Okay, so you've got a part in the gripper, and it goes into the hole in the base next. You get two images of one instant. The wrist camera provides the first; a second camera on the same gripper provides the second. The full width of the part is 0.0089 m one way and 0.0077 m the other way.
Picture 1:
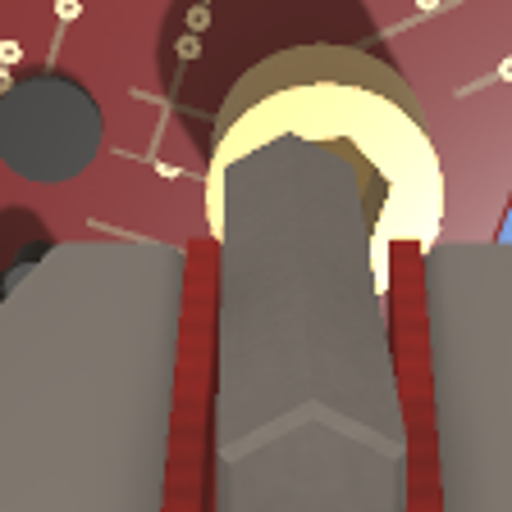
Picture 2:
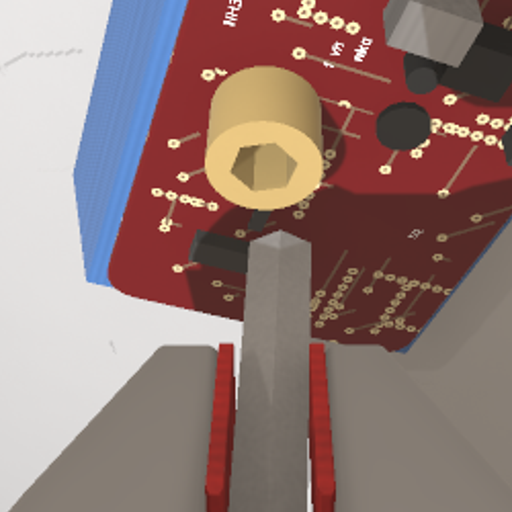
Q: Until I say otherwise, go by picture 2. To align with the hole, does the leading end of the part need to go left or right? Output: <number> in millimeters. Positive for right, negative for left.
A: -2

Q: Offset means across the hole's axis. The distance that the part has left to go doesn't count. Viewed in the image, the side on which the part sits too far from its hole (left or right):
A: Right

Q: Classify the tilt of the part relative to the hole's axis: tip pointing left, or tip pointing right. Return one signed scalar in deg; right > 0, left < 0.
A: +1

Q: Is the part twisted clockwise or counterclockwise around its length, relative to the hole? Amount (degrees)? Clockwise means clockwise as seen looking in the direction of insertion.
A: 19° counterclockwise

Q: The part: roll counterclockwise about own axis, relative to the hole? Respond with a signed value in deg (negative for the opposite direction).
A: +19

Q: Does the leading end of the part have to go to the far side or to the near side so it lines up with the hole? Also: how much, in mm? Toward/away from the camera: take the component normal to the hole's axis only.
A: 4 mm to the near side

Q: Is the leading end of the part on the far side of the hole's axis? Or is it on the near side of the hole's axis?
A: Far side
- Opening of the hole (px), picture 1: [324, 197]
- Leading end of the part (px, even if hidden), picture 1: [288, 198]
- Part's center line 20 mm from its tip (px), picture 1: [298, 323]
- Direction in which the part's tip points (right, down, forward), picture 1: [-0.04, -0.25, 0.97]
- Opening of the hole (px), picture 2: [263, 167]
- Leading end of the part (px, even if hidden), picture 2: [280, 251]
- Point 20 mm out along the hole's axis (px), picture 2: [259, 282]
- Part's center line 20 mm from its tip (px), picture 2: [274, 382]
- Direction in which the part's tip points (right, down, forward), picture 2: [0.04, -0.75, 0.67]
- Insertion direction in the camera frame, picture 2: [0.02, -0.75, 0.66]
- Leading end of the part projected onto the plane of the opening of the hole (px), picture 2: [281, 188]
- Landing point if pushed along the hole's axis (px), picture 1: [288, 144]

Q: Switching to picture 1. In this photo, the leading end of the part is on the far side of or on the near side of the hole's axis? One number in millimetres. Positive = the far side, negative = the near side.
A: -4

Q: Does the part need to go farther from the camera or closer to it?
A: Farther from the camera, by 4 mm.
